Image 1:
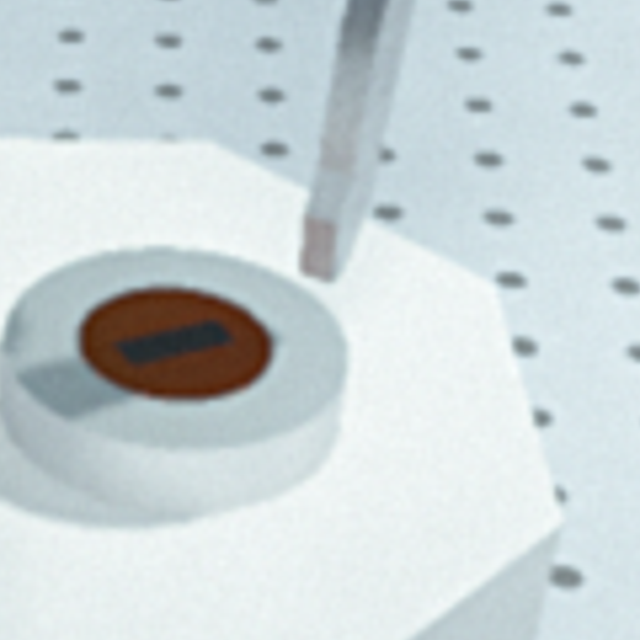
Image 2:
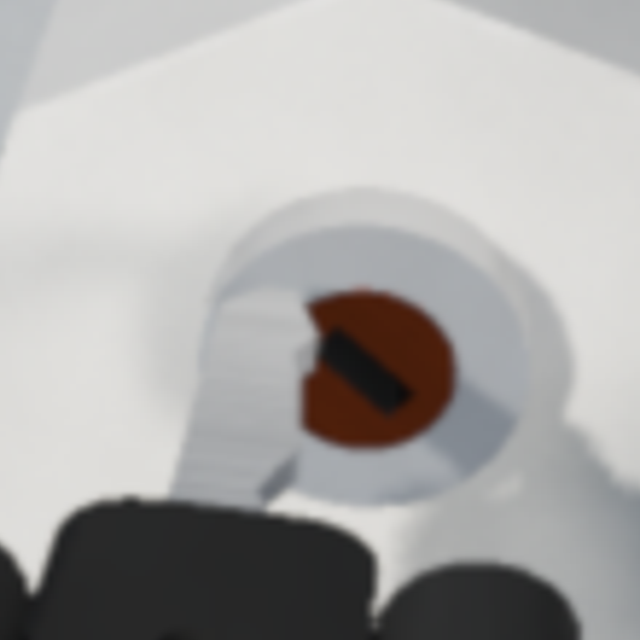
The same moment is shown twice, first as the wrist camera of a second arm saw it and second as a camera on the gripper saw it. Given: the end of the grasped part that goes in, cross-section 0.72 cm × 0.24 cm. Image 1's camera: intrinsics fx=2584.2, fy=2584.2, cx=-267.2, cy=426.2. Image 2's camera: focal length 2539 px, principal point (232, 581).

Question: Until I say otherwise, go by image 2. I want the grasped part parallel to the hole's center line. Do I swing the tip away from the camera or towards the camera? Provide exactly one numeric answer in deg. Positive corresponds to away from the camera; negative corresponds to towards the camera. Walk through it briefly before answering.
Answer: Tip at (279, 305)
30 mm back along its center line: (222, 545)
If it were straight, that would be at (237, 570)
The difference has a component of 22.2 px towards the camera
At about 14.19 px/mm, that's 22.2 / 14.19 = 1.6 mm
Its tail end leans asin(1.6 / 30) = 3° that way, so its tip points away from the camera
=> -3
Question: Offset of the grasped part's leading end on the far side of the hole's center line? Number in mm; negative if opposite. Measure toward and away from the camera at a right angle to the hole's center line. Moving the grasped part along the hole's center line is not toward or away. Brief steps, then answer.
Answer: Image 2: tip at (279, 305), hole at (363, 371)
Image 1: tip at (321, 271), hole at (175, 342)
Let g be the gap along the axis, d the offset away from image 2's camera, and s the offset to the right in image 2
s ≈ -6.3 mm
In image 2 it looks -3.8 mm out along the axis: 0.52 g + 0.85 d + 0.03 s = -3.8
In image 1 it looks 5.6 mm out along the axis: 0.81 g + 0.22 d - 0.54 s = 5.6
Solving: g = 4.6 mm, d = -7.1 mm
=> -7.1
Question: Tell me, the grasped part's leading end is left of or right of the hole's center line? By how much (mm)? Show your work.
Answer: Tip at (279, 305), hole at (363, 371)
Gap along the axis ≈ 4.7 mm
Pushed straight in, it lands at (284, 270)
Its miss has a component of 90.8 px left
Scale that way ≈ 14.53 px/mm
Offset = 90.8 / 14.53 = 6.2 mm
=> 6.2 mm left
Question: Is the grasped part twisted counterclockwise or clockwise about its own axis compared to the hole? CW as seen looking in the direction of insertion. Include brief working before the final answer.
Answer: Across its tip, its midline runs from (262, 303) to (295, 307)
Matched to the hole, that would run from (267, 294) to (290, 316)
So it's rolled about 39° counterclockwise
=> counterclockwise
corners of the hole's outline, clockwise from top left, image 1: (113, 343), (216, 318), (237, 342), (132, 367)
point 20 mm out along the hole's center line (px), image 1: (201, 84)
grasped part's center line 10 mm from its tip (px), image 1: (349, 143)
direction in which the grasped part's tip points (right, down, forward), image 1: [-0.04, 0.79, 0.62]
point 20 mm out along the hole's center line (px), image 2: (346, 537)
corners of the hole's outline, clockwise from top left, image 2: (308, 350), (337, 324), (417, 393), (387, 418)
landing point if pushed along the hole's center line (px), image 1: (313, 329)
